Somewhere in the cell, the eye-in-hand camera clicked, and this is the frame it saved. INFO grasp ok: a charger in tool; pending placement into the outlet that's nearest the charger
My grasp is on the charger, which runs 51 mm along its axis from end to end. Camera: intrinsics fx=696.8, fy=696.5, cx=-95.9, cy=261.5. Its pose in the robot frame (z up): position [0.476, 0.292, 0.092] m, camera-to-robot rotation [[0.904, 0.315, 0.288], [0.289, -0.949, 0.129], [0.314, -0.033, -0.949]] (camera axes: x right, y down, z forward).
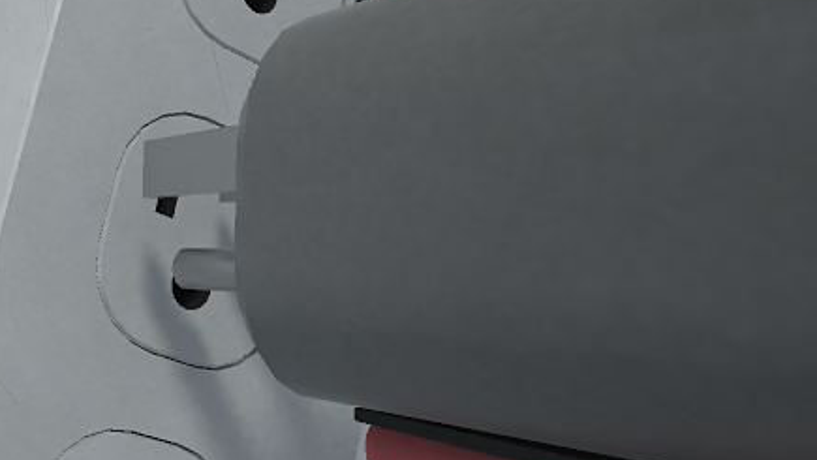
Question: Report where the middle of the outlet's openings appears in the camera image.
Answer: (201, 241)

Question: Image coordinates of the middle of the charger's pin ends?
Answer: (184, 217)

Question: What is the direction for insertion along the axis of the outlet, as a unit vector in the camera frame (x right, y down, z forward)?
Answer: [-0.31, 0.03, 0.95]

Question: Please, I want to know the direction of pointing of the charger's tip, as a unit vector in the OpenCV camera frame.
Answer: [-0.47, -0.02, 0.88]

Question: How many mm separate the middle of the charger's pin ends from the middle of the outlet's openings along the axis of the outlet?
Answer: 5.0 mm

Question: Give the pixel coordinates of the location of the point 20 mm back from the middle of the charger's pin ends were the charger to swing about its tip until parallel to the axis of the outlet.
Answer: (340, 196)

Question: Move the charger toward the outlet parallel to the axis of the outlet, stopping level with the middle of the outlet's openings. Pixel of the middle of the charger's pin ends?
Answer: (155, 221)

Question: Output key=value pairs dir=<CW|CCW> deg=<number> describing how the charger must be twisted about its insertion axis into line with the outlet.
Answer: dir=CW deg=17.4

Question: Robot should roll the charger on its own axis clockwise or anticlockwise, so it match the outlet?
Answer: clockwise

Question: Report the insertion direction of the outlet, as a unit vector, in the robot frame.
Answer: [0.00, 0.00, -1.00]

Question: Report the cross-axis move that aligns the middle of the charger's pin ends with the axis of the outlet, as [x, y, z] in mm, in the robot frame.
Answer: [7.3, -0.1, 0.0]

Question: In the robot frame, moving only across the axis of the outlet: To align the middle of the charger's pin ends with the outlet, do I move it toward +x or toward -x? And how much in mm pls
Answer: 7.3 mm +x

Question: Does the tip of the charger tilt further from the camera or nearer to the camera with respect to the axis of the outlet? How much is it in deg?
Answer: 9.5° nearer

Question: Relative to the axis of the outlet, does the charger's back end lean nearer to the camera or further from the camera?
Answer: Further

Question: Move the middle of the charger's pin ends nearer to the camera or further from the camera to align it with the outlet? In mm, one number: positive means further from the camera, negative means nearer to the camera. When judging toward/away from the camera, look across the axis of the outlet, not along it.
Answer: +6.6

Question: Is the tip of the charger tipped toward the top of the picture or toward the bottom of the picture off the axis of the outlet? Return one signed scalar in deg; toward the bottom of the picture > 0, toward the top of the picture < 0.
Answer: -3.9

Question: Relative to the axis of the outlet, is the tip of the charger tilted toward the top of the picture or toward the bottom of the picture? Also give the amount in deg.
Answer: 3.9° up

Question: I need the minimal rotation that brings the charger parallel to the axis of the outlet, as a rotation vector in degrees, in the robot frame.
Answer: [0, -10, 0]
